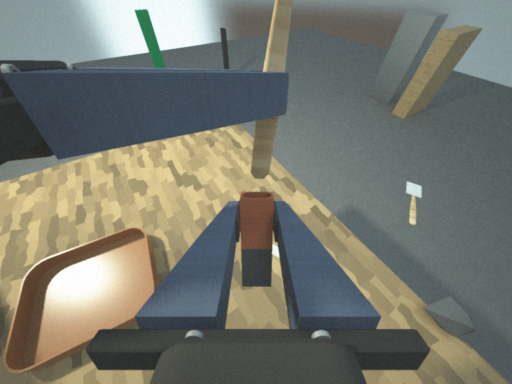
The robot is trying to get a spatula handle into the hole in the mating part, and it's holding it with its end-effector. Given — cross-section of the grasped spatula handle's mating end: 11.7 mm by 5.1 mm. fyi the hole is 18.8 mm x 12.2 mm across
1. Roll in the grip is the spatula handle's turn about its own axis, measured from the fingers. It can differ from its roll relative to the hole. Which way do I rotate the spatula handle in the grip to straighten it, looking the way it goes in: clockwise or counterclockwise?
counterclockwise
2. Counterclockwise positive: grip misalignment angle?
-13.7°
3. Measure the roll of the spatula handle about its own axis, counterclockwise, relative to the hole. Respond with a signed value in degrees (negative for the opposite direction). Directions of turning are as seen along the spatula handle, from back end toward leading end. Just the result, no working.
2.7
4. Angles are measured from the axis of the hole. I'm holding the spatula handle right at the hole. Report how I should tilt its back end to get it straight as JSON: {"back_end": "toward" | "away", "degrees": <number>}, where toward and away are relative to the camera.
{"back_end": "away", "degrees": 22.8}
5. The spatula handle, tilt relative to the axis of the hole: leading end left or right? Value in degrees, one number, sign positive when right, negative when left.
-6.1
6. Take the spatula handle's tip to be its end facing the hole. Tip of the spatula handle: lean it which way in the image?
Right
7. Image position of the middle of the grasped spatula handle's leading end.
[259, 177]
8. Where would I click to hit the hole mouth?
[256, 194]
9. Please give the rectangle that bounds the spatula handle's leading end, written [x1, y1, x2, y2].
[253, 175, 264, 179]
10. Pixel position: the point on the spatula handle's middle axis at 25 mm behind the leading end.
[264, 141]
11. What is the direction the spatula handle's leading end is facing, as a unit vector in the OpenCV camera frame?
[-0.10, 0.75, 0.65]
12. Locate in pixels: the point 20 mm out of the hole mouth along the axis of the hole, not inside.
[256, 164]
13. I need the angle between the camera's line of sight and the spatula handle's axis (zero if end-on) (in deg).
54.0
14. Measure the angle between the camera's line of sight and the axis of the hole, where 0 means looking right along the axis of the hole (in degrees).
71.3
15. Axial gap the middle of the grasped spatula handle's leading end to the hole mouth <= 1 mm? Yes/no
No
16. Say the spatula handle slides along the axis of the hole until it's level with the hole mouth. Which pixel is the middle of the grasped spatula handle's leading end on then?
[259, 194]
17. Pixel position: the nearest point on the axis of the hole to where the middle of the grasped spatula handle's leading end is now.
[256, 177]
